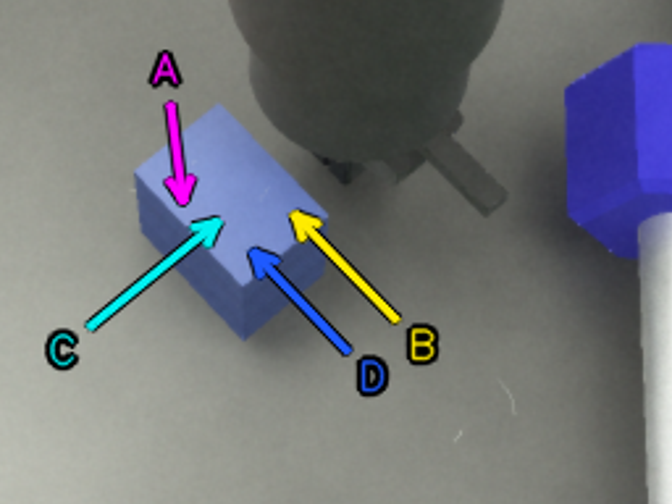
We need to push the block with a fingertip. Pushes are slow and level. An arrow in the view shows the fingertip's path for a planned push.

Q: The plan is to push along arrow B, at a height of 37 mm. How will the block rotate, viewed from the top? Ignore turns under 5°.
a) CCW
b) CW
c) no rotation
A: a
